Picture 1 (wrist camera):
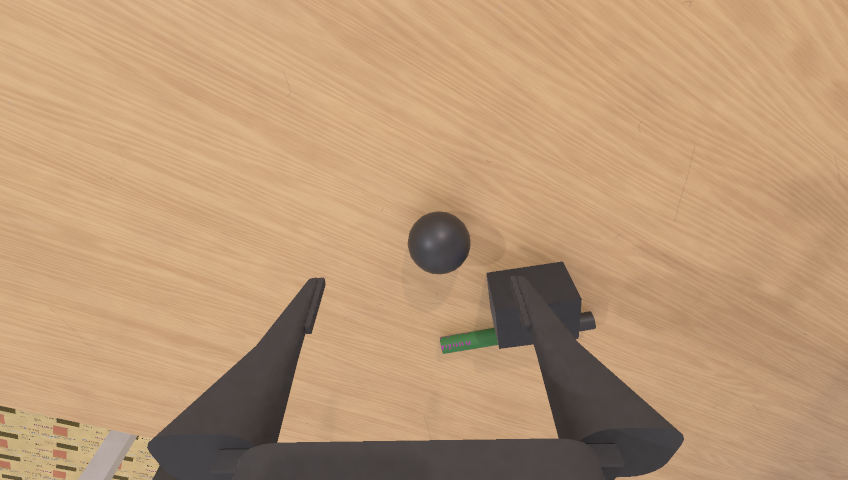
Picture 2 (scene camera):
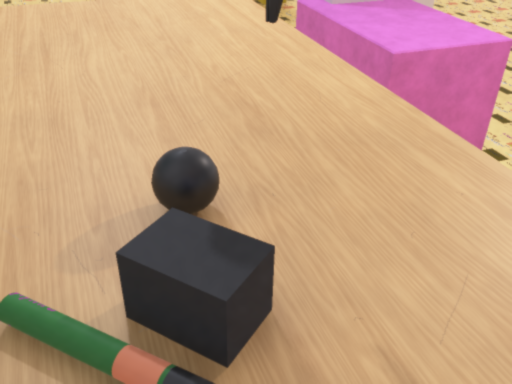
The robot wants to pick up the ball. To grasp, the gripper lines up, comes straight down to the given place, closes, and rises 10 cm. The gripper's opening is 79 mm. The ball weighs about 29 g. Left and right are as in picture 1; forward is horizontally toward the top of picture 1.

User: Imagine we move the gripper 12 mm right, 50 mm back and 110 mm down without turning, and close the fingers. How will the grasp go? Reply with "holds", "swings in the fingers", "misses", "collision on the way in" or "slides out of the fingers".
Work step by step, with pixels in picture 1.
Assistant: Open fingertips: [380, 232] and [487, 232]
Their height above the table: 12 mm
Way in: clear.
The fingers overlap it by 33 mm from their tips.
Width at the pads: 45 mm
Once gripped, the pads press on it about 10° from head-on.
Weight: about 29 g
Center of mass: [439, 242], 2 mm horizontally from the middle of where it's gripped
The pads can hold that.
Answer: holds
